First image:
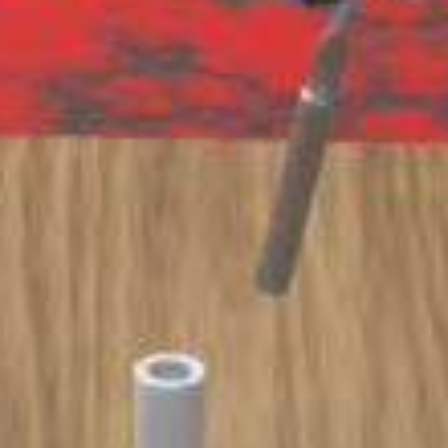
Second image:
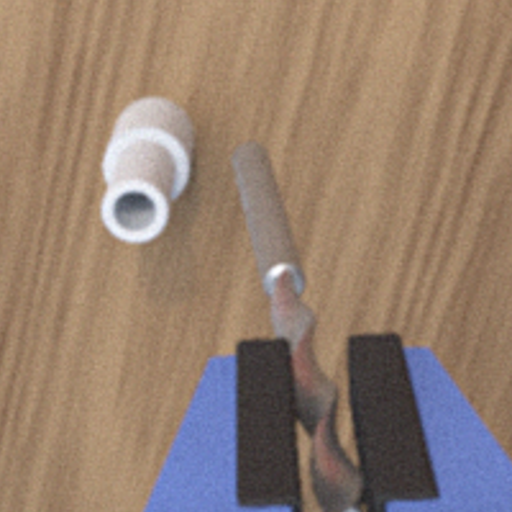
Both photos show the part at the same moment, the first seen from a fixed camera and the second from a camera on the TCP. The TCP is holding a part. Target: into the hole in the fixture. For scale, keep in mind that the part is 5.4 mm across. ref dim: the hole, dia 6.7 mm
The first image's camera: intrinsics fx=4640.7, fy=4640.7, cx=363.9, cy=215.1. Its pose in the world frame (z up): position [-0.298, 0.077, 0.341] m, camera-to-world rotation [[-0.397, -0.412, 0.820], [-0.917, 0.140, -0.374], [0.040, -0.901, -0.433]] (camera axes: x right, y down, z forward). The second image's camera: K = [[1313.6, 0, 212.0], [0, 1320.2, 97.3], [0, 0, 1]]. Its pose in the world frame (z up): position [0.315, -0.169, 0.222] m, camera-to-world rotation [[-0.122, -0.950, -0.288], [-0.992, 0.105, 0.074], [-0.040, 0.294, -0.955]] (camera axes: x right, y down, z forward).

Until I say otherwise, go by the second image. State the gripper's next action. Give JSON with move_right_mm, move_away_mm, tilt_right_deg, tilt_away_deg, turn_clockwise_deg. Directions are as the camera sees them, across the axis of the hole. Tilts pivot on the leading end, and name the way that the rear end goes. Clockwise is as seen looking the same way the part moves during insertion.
{"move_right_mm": -15.7, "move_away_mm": 13.8, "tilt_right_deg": -10, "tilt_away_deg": -8, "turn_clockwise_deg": 0}
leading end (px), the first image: (270, 286)
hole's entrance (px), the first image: (170, 369)
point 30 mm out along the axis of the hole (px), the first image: (175, 177)
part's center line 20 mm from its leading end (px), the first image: (300, 171)
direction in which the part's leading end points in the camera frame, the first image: [-0.22, 0.83, 0.52]
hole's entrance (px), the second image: (134, 212)
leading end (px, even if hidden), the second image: (250, 156)
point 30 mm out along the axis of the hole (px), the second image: (112, 299)
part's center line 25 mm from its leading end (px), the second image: (275, 249)
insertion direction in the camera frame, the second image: [0.04, -0.29, 0.95]
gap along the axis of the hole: 5.7 mm
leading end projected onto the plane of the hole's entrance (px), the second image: (250, 143)
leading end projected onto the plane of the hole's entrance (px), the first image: (269, 321)
